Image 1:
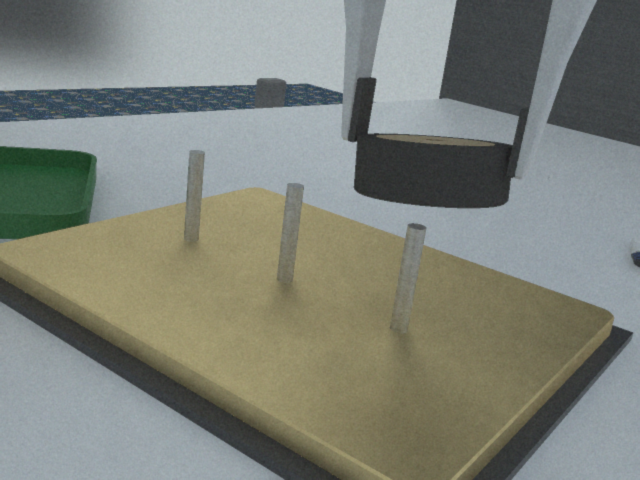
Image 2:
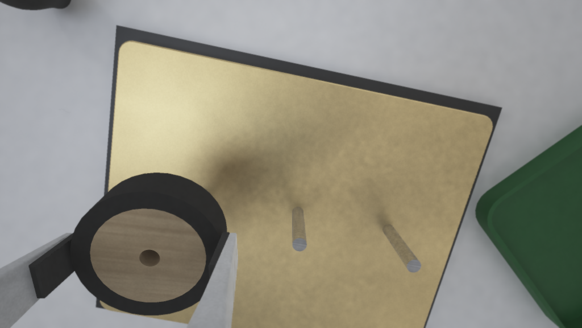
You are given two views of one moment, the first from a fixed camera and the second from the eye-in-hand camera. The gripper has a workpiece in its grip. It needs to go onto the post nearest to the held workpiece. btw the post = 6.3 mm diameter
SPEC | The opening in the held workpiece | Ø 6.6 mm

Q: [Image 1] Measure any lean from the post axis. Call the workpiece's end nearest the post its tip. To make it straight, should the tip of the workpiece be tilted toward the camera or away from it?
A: The tip should be tilted 8° away from the camera.

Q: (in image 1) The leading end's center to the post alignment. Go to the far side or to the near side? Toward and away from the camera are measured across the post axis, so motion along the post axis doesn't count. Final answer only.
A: Far side

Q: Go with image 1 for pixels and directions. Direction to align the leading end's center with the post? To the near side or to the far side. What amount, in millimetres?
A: Far side, 2.4 mm

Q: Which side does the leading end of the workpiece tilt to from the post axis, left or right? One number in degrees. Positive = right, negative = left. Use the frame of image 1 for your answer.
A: +5

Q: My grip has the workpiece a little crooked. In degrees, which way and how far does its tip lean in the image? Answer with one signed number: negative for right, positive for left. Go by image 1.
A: -5°

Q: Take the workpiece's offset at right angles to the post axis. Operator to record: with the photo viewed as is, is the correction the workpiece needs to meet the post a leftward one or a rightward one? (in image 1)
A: Leftward

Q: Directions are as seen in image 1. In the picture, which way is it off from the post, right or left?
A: right

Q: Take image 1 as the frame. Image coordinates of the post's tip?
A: (417, 226)

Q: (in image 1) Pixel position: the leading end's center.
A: (429, 195)

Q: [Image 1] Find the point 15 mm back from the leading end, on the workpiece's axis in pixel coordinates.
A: (434, 148)

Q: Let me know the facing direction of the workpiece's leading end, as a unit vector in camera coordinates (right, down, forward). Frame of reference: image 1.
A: [-0.06, 0.98, 0.20]

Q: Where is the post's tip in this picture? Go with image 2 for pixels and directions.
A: (181, 222)

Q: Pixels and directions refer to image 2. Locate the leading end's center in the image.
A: (163, 230)

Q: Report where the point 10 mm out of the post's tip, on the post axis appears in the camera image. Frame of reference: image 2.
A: (172, 232)

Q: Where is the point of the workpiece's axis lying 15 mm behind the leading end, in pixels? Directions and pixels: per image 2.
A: (151, 253)

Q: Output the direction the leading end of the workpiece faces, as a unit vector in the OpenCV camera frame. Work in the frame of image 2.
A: [-0.12, -0.33, 0.94]

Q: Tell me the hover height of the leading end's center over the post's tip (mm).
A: 11.7 mm

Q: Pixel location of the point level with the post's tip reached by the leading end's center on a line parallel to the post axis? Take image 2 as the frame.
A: (174, 218)

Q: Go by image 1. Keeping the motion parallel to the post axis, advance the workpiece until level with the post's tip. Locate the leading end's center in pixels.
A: (423, 229)
